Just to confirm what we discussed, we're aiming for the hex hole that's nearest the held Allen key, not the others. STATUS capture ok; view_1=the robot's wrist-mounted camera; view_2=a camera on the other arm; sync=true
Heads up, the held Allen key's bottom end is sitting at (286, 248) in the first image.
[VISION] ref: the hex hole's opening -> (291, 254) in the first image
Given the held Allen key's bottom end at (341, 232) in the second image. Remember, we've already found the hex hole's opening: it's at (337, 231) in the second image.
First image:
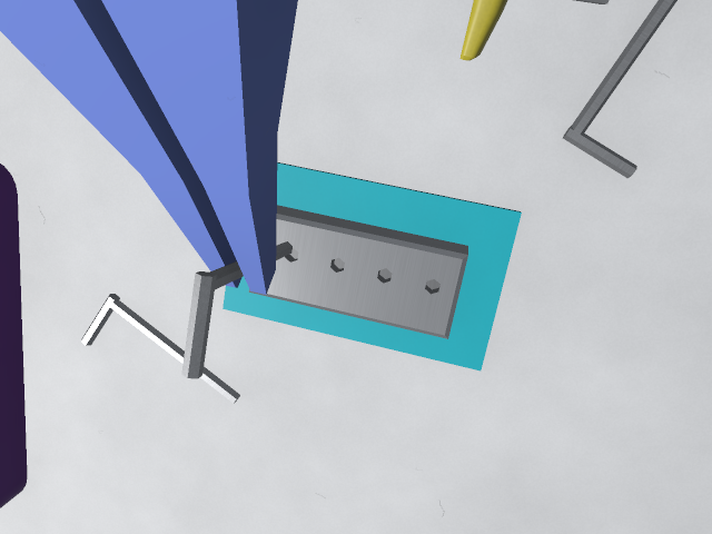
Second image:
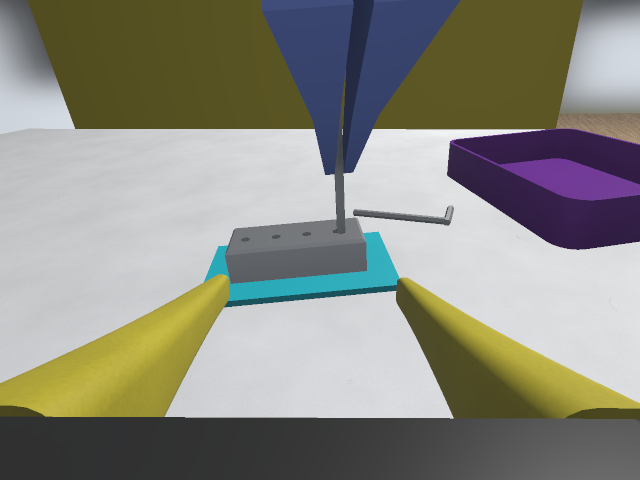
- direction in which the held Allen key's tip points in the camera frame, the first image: [0.18, -0.17, 0.97]

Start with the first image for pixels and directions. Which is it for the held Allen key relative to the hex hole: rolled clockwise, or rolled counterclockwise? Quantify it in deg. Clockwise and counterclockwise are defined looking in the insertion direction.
0°
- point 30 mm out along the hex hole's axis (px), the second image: (333, 179)
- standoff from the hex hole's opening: 0 mm

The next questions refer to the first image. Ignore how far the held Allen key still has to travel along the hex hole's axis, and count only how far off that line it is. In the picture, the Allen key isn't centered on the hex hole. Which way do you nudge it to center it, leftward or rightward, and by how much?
Rightward, 2 mm
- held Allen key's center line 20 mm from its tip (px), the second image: (339, 198)

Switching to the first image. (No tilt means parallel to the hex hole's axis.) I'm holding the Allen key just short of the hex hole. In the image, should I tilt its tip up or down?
Up
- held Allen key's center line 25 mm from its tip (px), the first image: (263, 258)
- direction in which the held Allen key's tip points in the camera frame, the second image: [0.05, 0.86, 0.50]
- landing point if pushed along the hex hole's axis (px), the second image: (341, 232)
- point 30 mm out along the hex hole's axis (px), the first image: (263, 273)
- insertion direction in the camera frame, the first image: [0.18, -0.22, 0.96]
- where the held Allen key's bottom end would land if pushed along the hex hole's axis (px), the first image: (286, 248)

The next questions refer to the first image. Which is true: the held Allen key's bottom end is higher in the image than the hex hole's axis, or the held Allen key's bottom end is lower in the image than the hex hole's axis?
higher

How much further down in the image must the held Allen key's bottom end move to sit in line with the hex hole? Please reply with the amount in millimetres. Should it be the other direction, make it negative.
2

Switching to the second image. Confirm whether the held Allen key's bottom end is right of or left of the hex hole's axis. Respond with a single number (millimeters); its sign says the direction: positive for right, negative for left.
2

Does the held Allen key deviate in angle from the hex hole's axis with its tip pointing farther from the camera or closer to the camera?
farther

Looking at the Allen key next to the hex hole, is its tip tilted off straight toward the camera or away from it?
Its tip is tilted off away from the camera.
